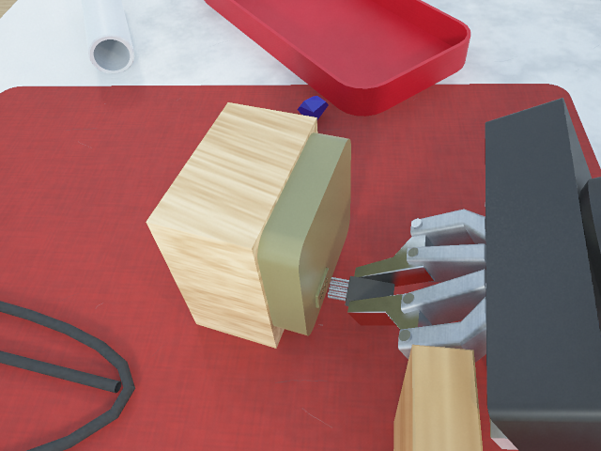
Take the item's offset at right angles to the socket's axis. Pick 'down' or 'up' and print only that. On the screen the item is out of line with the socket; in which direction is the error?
up
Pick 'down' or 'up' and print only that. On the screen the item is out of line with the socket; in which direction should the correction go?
down
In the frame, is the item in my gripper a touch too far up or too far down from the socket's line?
up
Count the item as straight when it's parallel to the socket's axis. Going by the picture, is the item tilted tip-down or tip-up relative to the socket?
tip-down
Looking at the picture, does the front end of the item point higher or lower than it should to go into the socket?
lower
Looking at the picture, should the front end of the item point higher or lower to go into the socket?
higher
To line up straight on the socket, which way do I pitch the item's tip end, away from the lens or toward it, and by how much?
Away from the lens, 6°
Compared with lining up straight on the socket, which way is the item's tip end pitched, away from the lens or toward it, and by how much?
Toward the lens, 6°
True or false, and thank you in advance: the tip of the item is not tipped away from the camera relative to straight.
True
